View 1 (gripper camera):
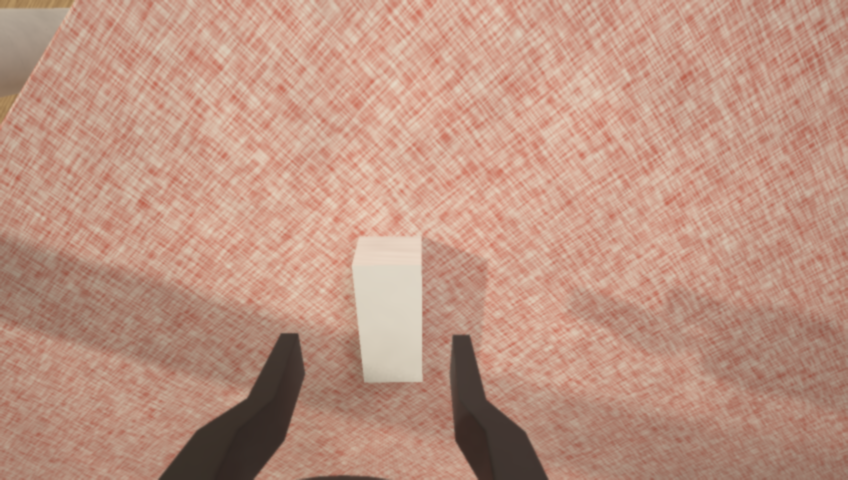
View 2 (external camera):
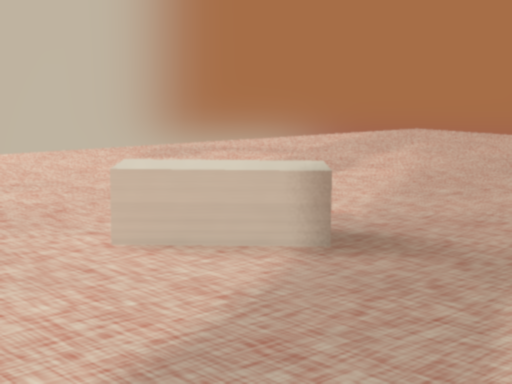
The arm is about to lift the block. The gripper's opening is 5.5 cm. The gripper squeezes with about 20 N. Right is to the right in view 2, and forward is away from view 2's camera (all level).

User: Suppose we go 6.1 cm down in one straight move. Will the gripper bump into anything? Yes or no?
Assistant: No
